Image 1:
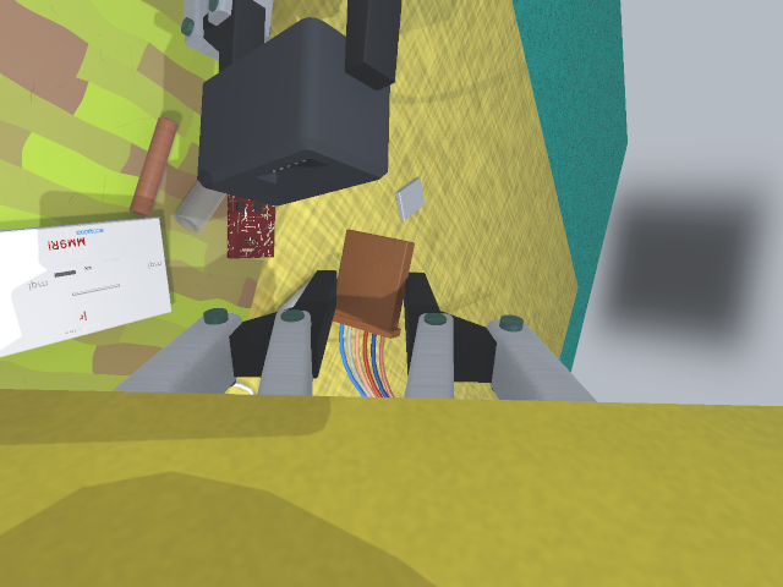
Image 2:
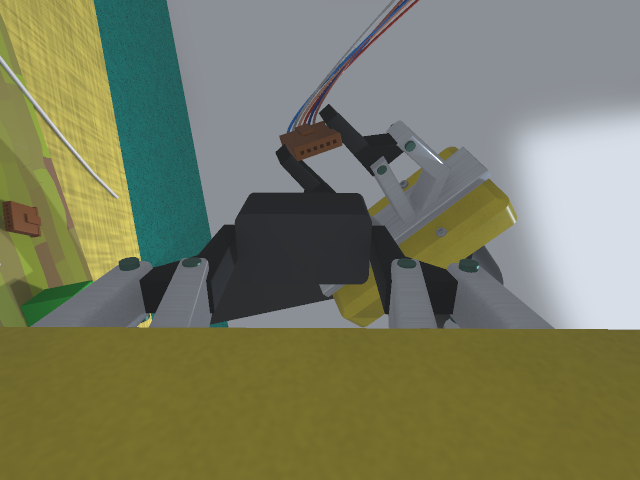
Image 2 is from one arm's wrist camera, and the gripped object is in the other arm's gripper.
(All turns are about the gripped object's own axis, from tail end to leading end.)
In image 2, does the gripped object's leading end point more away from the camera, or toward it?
Toward
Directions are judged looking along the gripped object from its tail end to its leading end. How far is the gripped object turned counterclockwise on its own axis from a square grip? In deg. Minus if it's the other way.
26
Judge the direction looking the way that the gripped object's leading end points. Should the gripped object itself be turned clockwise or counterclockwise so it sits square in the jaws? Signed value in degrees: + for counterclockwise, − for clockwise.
-26
